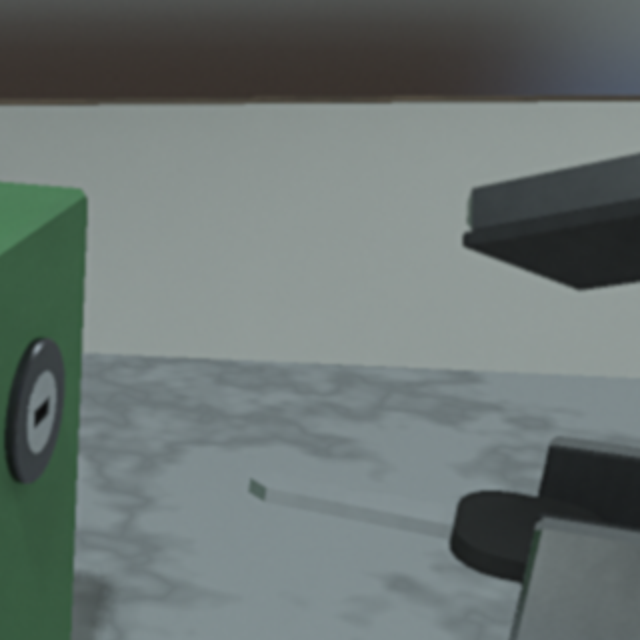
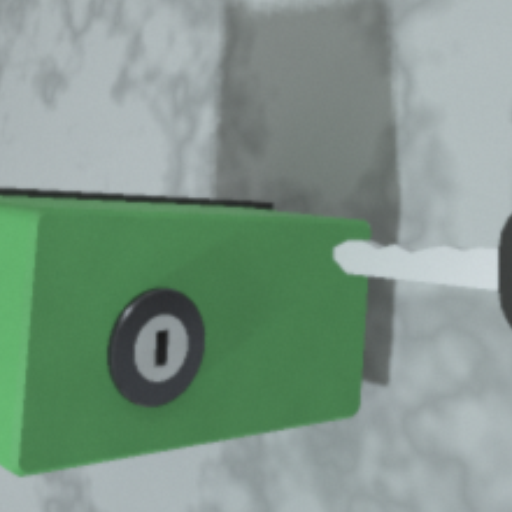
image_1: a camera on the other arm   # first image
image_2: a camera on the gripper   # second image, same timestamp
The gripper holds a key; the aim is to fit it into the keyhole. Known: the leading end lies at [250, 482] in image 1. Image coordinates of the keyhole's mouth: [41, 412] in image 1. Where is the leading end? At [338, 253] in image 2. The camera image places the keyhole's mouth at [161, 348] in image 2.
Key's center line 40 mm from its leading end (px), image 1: [516, 535]
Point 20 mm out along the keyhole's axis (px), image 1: [172, 431]
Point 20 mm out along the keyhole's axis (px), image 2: [233, 370]
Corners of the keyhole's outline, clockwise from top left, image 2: [156, 330], [169, 329], [166, 365], [153, 366]
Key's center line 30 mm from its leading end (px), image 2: [498, 268]
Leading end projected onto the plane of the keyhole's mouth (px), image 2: [230, 237]
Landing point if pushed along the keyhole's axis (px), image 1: [82, 455]
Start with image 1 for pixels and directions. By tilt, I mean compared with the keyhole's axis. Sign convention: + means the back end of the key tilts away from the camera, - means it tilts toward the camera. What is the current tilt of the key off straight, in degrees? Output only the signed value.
+3
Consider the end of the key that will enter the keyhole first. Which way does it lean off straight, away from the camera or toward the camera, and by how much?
Toward the camera, 3°
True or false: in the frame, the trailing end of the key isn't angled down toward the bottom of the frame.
False
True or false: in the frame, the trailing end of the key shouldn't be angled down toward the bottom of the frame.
True
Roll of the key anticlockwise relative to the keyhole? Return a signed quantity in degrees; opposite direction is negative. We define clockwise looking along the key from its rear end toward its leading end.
+3
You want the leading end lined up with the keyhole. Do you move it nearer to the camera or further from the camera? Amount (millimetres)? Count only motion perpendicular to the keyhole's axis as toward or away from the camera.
Nearer, 25.0 mm
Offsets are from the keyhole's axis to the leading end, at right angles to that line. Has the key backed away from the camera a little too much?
Yes
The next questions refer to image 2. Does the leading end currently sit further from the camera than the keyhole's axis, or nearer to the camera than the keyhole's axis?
Further
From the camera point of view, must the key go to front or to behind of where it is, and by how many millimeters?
To front, 11.2 mm
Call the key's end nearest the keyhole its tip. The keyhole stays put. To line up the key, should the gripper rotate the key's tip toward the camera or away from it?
Rotate the tip 3° away from the camera.
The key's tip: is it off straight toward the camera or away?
Toward, by 3°.
